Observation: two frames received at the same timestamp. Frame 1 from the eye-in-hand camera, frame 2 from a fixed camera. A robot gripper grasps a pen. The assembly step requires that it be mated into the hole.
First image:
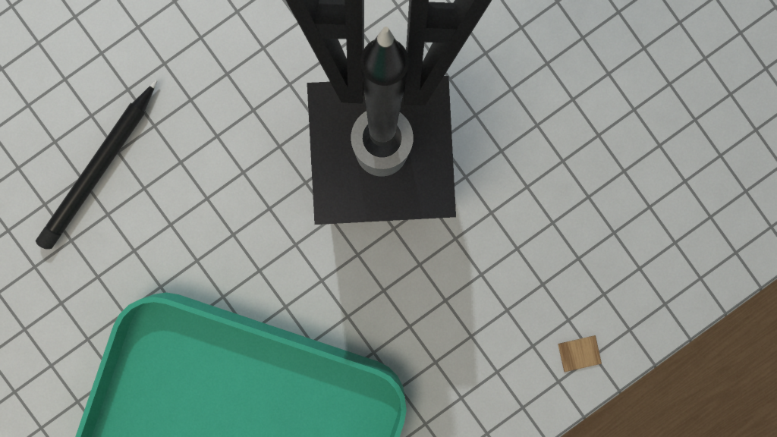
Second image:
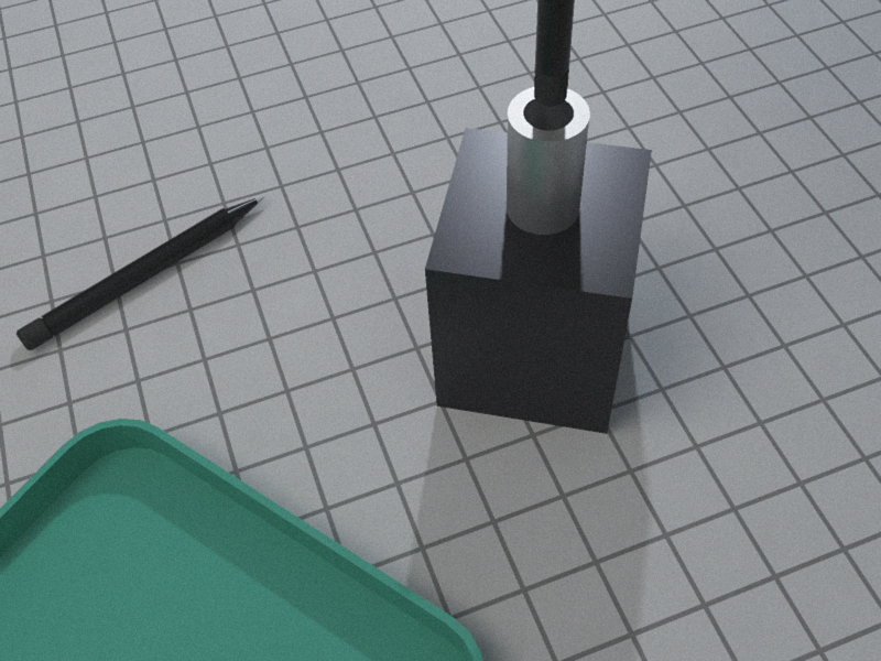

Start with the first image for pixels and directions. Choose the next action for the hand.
It's lined up and straight, so push it straight in.

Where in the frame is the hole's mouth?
(382, 137)

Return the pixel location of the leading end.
(382, 133)

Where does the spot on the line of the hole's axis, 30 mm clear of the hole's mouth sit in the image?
(382, 122)

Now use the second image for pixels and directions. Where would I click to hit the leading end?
(550, 98)

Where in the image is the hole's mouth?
(548, 112)

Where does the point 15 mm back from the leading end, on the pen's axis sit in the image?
(553, 49)

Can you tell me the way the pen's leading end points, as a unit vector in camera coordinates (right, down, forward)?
[0.04, 0.58, 0.81]

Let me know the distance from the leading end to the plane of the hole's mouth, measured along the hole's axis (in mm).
4

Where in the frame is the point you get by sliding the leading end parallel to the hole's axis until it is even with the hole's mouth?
(549, 110)

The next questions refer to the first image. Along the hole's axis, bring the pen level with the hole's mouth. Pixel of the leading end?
(382, 135)
